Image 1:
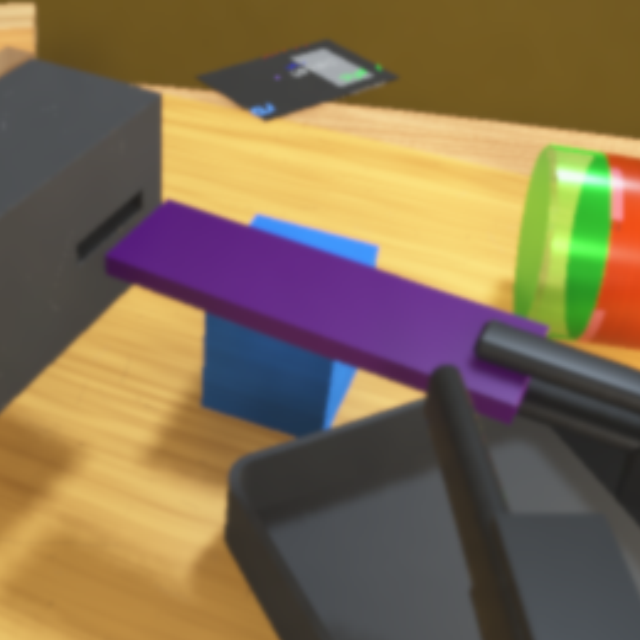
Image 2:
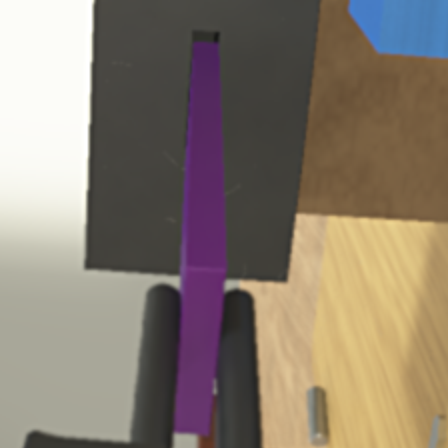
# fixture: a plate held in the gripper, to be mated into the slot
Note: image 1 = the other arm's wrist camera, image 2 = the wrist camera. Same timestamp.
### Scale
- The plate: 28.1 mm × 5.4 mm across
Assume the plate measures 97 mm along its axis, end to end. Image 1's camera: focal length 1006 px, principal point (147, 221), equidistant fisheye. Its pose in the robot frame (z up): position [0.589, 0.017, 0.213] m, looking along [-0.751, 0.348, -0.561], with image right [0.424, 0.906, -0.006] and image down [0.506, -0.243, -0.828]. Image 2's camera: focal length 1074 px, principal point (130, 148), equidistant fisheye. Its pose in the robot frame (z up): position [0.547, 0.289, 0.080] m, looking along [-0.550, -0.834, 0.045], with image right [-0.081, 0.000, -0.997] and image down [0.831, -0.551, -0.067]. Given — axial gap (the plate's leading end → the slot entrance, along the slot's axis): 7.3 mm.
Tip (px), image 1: (137, 234)
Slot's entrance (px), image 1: (111, 226)
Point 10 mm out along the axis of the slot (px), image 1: (146, 238)
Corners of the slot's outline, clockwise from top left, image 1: (77, 245), (142, 189), (142, 208), (78, 265)
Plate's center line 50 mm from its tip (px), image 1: (328, 302)
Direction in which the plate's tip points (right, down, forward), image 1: [-0.85, -0.29, 0.44]
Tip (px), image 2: (201, 103)
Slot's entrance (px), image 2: (202, 91)
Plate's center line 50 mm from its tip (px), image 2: (200, 204)
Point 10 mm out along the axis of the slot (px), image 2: (202, 107)
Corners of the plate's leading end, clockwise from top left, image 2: (193, 41), (218, 43), (209, 162), (185, 160)
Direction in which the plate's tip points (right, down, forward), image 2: [0.07, -0.40, 0.92]
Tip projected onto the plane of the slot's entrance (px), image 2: (202, 91)
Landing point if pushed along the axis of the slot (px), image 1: (111, 225)
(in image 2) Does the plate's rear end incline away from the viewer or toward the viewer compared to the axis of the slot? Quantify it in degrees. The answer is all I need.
0°
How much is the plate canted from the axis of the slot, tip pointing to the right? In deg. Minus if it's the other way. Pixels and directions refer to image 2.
0
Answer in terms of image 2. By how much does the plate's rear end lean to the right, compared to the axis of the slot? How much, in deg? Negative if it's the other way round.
0
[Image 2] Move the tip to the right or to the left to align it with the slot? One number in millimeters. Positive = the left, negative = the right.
-0.1
